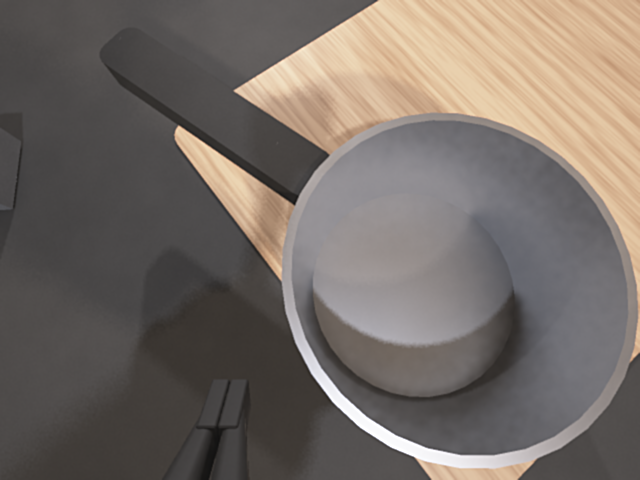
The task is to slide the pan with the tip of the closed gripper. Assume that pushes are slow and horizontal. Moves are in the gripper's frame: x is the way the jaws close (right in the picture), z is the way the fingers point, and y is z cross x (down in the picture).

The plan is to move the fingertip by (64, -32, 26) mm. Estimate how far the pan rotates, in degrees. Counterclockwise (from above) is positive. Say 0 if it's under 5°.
0

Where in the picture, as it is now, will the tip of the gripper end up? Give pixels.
(402, 278)

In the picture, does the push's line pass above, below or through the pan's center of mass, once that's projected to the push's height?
Through it

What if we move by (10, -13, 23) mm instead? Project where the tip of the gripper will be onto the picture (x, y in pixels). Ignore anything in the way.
(265, 322)

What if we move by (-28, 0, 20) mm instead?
(172, 354)
